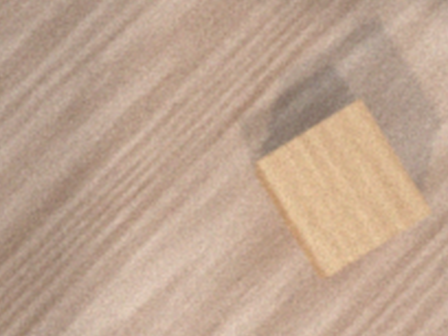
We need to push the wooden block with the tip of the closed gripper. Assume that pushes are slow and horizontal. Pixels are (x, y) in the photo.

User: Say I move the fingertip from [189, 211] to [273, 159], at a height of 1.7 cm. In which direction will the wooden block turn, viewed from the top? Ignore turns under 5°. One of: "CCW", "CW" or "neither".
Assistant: CW
